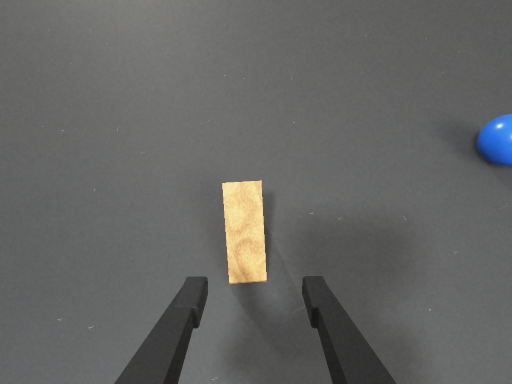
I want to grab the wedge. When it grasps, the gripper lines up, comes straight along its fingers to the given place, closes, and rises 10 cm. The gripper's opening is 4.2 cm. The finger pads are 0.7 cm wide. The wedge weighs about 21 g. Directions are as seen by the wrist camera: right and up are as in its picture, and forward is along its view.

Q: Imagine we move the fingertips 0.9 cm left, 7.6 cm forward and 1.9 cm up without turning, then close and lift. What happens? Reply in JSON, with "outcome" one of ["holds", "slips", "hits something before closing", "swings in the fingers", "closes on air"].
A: {"outcome": "holds"}

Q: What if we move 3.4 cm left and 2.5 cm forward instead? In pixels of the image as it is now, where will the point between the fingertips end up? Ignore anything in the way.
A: (191, 270)

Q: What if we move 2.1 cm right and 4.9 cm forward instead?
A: (288, 260)

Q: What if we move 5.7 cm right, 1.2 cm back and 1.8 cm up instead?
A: (395, 250)
